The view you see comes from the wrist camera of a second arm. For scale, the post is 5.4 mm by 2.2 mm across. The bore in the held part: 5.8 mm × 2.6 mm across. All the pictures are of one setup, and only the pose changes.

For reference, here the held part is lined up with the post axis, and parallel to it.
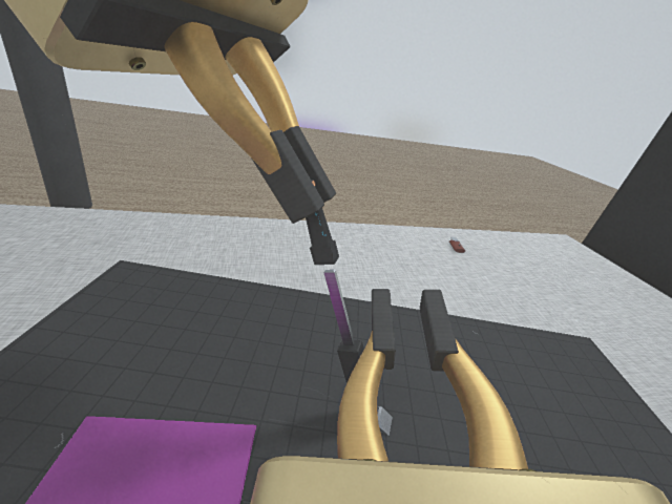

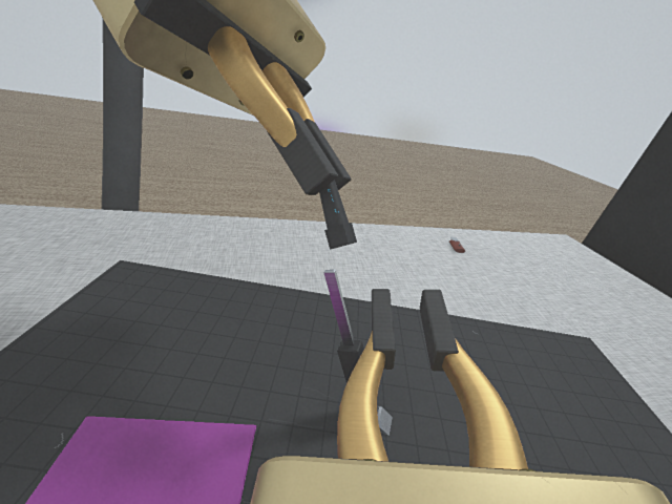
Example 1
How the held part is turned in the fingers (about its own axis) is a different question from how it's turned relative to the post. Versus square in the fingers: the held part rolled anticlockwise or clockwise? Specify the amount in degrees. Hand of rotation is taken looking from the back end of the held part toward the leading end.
12.1 degrees clockwise

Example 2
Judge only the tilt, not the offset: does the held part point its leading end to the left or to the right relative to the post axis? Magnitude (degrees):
1.2 degrees right

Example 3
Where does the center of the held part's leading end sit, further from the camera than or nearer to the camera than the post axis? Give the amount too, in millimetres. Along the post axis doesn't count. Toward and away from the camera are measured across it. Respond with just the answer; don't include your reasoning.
6.6 mm nearer

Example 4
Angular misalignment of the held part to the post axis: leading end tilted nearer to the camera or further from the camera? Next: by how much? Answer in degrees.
22.9 degrees nearer

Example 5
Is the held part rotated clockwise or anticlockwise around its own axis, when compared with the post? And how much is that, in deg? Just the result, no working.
12.1 degrees clockwise
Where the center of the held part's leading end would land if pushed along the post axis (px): x=349, y=272
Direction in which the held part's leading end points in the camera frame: [0.26, 0.96, 0.03]

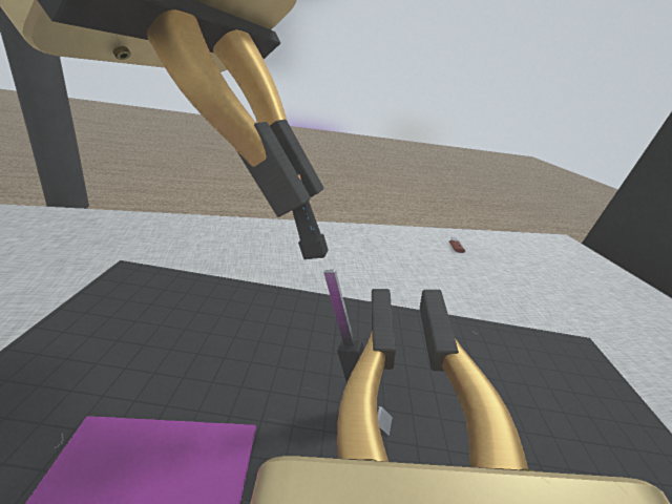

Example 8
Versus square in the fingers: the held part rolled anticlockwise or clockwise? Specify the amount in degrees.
4.5 degrees anticlockwise

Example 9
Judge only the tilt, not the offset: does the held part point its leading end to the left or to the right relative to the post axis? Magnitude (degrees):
1.6 degrees right

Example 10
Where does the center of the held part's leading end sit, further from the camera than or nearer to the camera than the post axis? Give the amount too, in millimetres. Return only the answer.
1.6 mm further

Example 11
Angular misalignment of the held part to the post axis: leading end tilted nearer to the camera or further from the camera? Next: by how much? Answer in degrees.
2.3 degrees further

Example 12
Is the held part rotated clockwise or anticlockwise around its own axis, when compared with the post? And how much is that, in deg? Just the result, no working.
4.5 degrees anticlockwise
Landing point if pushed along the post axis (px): x=320, y=270
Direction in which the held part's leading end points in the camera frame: [0.24, 0.86, 0.45]

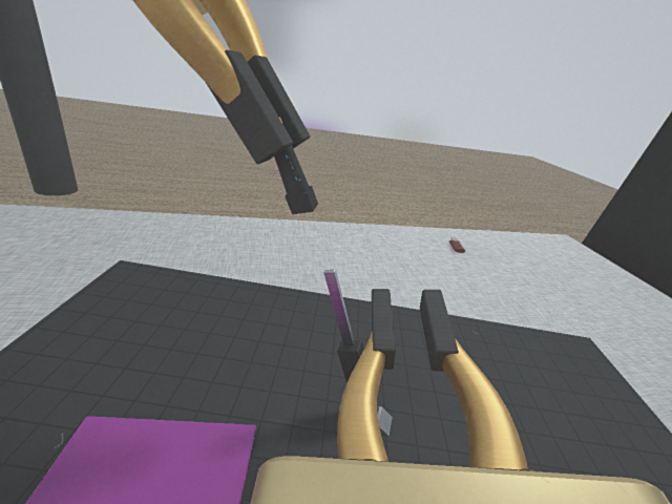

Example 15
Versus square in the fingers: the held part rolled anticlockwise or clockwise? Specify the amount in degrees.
0.0 degrees

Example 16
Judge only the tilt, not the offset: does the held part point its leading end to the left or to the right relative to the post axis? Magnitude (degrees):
4.8 degrees right

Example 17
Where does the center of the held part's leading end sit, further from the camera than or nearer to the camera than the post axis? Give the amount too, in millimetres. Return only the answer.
2.0 mm further

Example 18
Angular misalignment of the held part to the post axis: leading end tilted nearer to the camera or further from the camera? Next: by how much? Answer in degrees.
7.7 degrees further

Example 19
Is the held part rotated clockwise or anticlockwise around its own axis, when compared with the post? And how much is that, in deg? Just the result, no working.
0.0 degrees
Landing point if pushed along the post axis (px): x=322, y=270
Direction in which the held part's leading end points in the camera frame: [0.27, 0.80, 0.53]

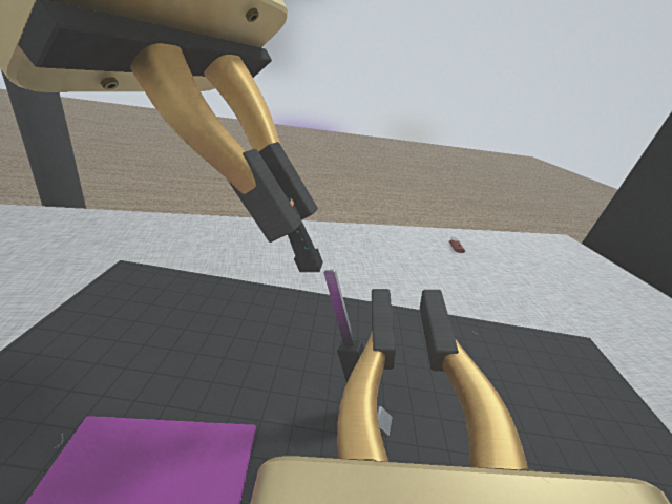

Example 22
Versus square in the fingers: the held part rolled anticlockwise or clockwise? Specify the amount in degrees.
2.6 degrees anticlockwise

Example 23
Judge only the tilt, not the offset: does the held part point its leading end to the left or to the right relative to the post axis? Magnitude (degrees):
4.5 degrees right

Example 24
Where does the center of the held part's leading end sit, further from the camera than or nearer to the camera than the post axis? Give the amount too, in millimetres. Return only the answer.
4.3 mm further

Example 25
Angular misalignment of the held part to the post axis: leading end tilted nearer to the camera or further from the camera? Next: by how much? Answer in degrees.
13.9 degrees further

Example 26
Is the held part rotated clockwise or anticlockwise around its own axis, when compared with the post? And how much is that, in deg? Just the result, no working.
2.3 degrees anticlockwise
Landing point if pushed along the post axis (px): x=312, y=270
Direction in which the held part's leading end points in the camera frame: [0.24, 0.75, 0.62]

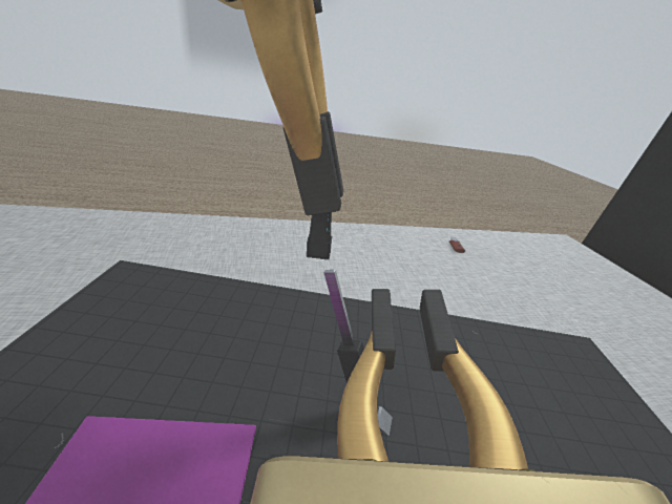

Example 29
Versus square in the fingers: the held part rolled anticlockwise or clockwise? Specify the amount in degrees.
0.1 degrees anticlockwise

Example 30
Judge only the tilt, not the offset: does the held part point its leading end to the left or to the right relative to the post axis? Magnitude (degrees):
17.0 degrees left

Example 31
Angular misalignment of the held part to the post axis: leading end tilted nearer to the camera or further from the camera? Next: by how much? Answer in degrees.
9.8 degrees further

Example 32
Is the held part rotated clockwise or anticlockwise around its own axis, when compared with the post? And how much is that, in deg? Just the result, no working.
14.0 degrees anticlockwise
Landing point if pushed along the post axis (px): x=323, y=271
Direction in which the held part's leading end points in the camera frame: [-0.10, 0.85, 0.52]

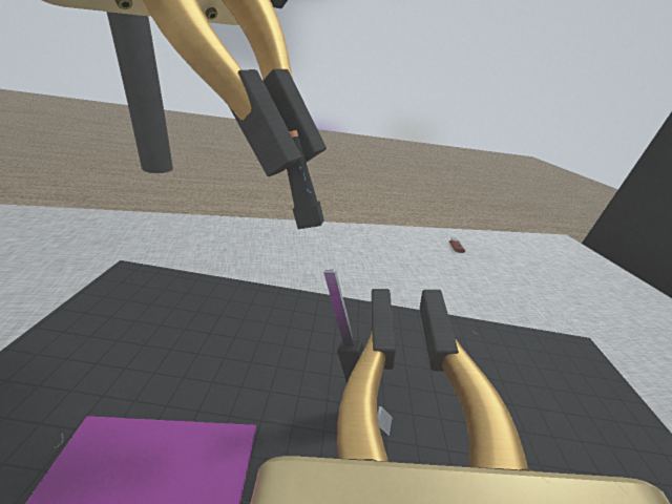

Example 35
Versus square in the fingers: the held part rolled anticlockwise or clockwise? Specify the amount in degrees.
26.1 degrees anticlockwise

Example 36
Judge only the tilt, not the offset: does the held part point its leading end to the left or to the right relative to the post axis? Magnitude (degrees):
1.4 degrees left

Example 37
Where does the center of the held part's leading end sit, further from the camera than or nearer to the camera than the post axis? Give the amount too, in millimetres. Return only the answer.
3.4 mm nearer

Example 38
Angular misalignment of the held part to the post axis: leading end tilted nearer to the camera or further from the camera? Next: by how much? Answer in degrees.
2.6 degrees nearer

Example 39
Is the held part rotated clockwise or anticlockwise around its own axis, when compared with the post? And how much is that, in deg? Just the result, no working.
10.6 degrees anticlockwise
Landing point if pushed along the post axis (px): x=325, y=275
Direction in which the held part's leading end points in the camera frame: [0.20, 0.91, 0.37]

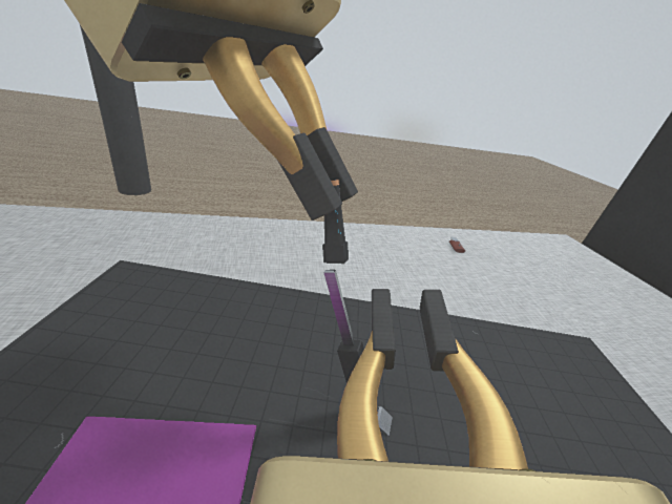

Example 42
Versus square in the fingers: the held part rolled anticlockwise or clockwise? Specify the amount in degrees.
10.2 degrees anticlockwise

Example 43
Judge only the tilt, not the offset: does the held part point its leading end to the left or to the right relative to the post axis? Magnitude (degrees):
10.1 degrees left

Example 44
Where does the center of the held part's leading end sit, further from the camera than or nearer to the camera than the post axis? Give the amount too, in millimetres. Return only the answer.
1.8 mm further

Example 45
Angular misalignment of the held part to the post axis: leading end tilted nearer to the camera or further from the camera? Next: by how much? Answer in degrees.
9.5 degrees nearer

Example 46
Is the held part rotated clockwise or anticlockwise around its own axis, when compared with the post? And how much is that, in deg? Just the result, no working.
2.1 degrees anticlockwise
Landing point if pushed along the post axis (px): x=337, y=266
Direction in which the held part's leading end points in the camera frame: [0.06, 0.97, 0.24]
